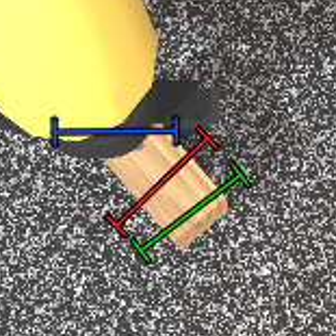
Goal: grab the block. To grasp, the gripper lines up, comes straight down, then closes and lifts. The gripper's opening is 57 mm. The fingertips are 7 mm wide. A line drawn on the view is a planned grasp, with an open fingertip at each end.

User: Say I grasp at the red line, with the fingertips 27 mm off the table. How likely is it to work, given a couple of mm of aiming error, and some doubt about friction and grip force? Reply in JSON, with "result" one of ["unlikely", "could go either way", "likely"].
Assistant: {"result": "likely"}
